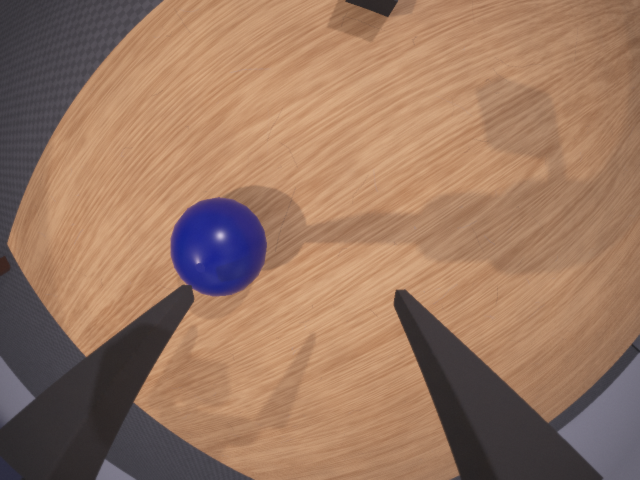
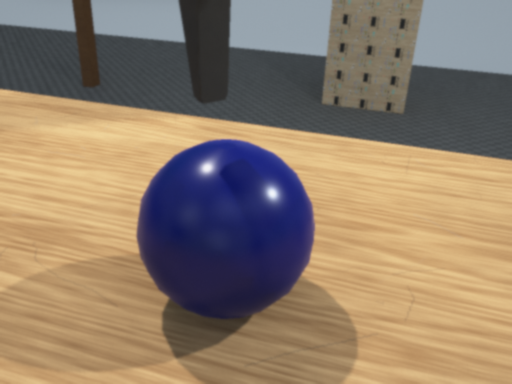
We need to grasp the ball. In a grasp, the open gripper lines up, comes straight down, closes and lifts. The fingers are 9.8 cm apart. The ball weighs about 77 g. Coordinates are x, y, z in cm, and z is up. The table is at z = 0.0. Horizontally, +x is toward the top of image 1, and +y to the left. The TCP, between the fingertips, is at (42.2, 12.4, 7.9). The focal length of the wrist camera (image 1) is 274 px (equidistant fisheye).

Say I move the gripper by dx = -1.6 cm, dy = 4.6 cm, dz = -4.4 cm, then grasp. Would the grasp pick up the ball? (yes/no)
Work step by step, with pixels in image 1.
Open fingertips: (164, 278) and (302, 284)
Their height above the table: 3.4 cm
Way in: clear.
The fingers overlap it by 2.2 cm from their tips.
They meet a corner or a slope.
That's too steep for friction to hold.
Answer: no

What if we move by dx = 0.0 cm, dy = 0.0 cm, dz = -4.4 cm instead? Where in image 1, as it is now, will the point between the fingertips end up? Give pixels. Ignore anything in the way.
(296, 259)

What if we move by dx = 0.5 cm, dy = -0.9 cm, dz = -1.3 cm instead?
(311, 274)

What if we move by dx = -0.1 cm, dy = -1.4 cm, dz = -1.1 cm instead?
(320, 286)

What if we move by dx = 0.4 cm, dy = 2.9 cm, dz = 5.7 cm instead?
(183, 378)
